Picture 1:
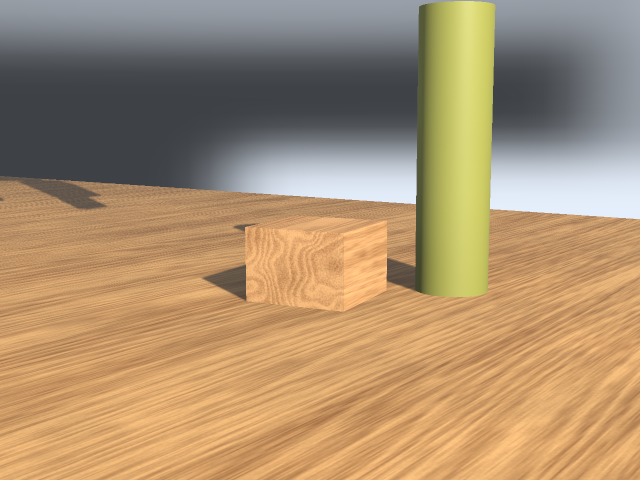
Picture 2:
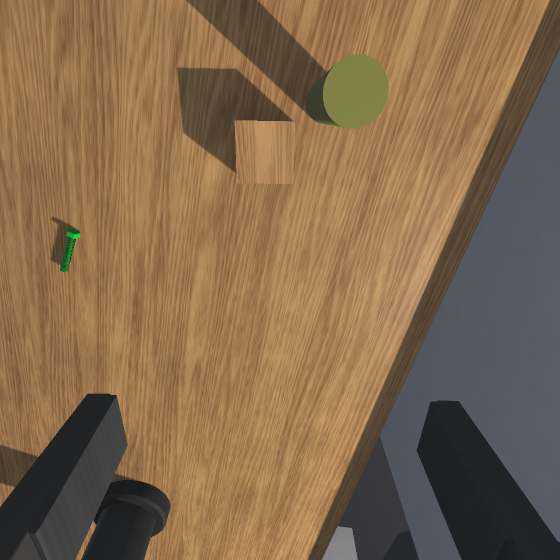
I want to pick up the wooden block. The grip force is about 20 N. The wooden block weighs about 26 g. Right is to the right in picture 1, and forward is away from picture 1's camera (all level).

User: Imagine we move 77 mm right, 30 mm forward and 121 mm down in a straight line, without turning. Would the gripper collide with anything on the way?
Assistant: No
